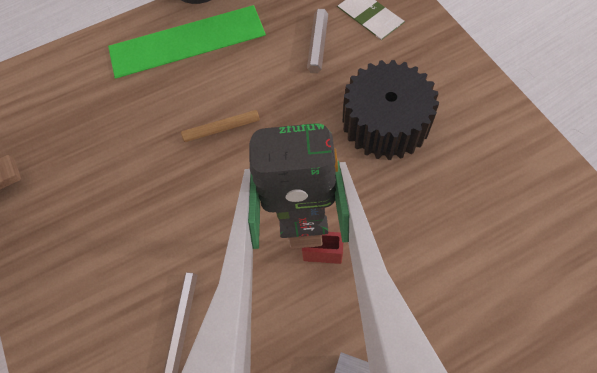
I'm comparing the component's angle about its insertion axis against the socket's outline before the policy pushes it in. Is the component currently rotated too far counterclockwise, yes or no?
Yes.

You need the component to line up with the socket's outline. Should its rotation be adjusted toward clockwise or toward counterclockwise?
It should be adjusted toward clockwise.

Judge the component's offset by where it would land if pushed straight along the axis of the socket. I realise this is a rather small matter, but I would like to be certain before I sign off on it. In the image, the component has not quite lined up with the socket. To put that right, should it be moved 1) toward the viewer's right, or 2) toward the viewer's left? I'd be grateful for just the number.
1

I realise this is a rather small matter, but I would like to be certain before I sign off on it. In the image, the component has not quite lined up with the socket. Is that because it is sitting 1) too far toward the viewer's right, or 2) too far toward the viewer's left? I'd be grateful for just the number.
2

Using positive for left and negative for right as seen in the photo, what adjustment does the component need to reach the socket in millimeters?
-8 mm

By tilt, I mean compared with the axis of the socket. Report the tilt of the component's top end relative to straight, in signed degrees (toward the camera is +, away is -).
-3°

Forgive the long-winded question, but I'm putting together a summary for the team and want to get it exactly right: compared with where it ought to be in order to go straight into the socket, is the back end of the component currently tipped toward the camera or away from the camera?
Away
